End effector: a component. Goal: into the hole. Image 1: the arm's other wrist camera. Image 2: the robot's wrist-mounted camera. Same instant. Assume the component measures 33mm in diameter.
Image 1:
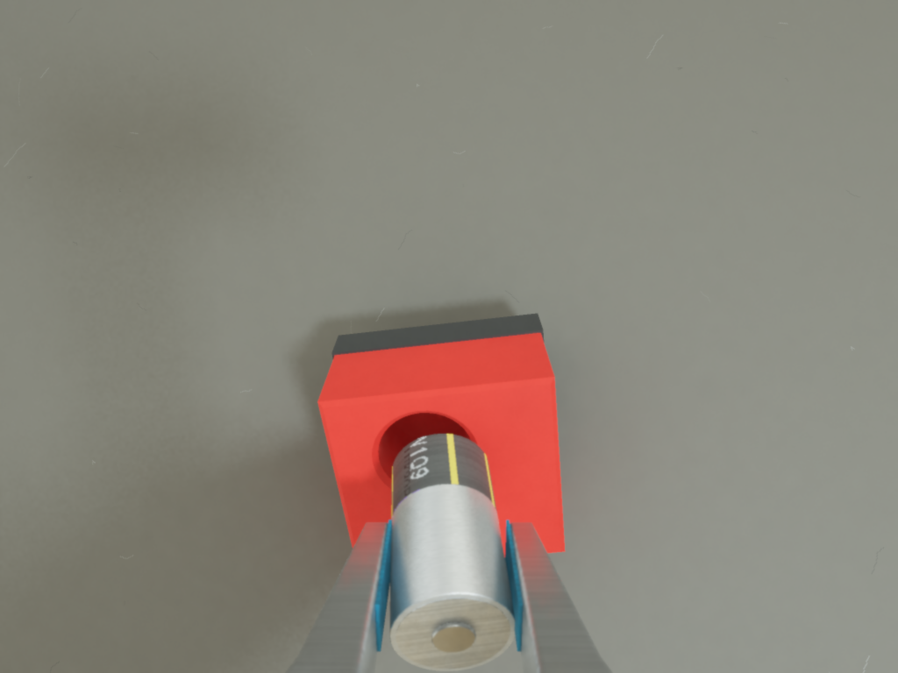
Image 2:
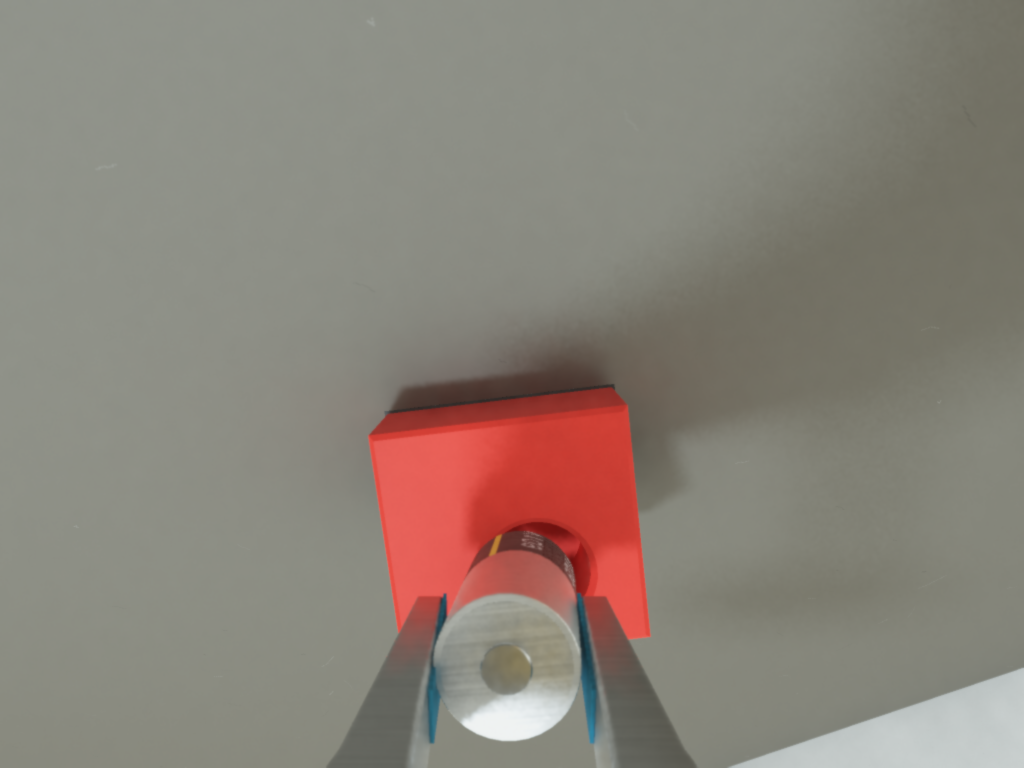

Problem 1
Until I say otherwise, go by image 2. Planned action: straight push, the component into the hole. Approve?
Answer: Not yet. Tilt the component's rear end 3.4 degrees to the right and 7.0 degrees further from the camera, pivoting on its leading end. Move the component 5.3 mm to the right and 0.6 mm further from the camera. Then guide it straight in.
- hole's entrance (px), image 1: (425, 457)
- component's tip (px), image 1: (440, 470)
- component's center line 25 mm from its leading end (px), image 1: (445, 527)
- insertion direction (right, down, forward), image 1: [0.00, -0.41, 0.91]
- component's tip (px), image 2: (521, 584)
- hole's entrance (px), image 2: (537, 575)
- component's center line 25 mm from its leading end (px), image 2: (516, 612)
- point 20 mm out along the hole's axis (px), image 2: (540, 603)
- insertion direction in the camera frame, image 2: [0.00, -0.14, 0.99]
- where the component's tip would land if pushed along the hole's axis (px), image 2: (521, 574)
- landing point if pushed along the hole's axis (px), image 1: (440, 457)
